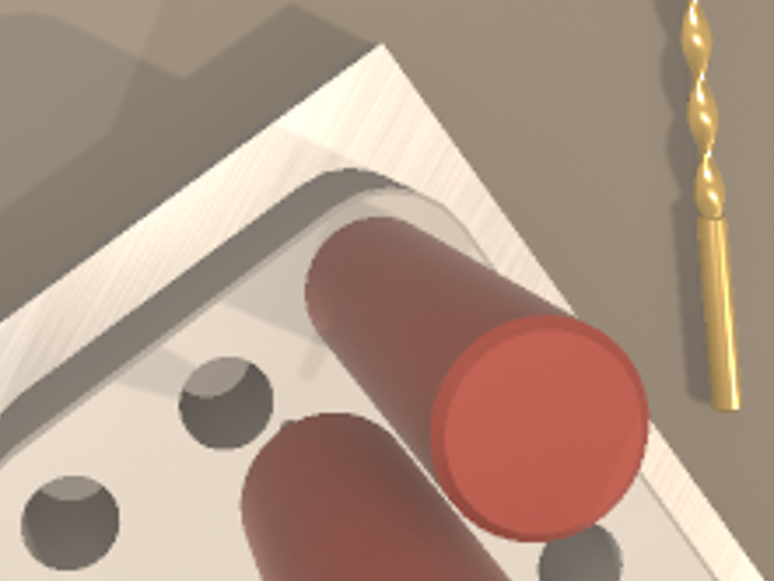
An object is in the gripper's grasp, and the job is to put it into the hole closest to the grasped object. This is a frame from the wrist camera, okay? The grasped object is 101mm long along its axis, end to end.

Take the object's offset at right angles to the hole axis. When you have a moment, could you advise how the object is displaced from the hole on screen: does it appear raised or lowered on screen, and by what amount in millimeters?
Lowered, 2.7 mm

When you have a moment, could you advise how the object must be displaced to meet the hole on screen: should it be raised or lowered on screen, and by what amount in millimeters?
Raised, 2.7 mm

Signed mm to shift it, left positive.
7.2 mm
